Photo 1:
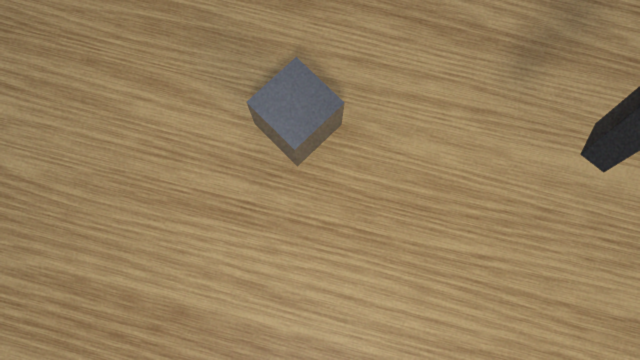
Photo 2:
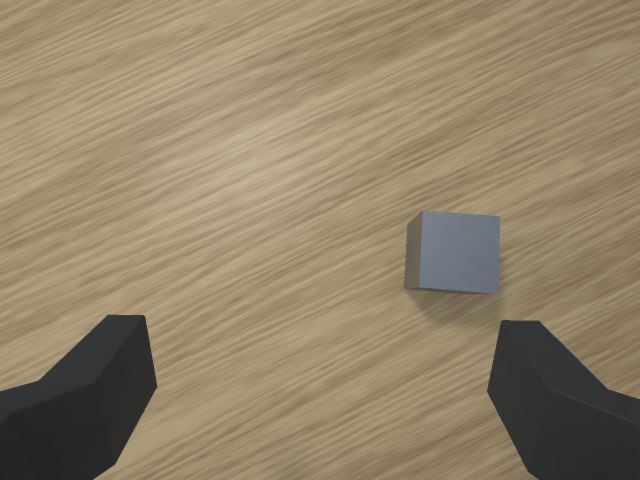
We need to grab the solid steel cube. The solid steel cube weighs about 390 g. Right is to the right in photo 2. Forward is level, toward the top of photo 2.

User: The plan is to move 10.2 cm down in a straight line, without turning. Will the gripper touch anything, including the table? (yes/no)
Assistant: no
